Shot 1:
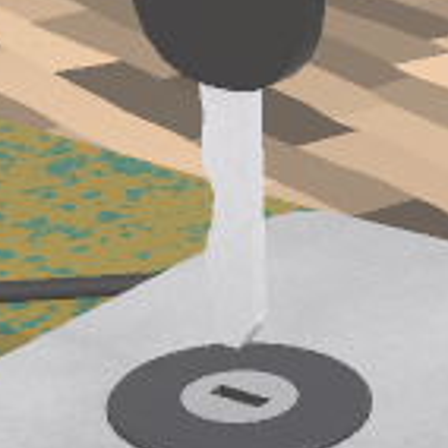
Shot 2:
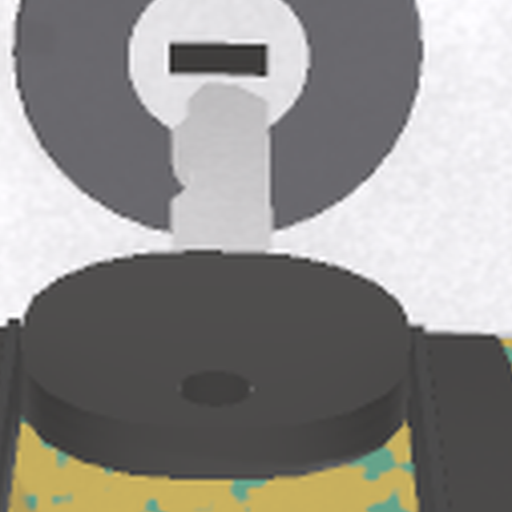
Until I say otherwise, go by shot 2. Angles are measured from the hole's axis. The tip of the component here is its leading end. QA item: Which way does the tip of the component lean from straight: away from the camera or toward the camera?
The tip leans 2.4° away from the camera.
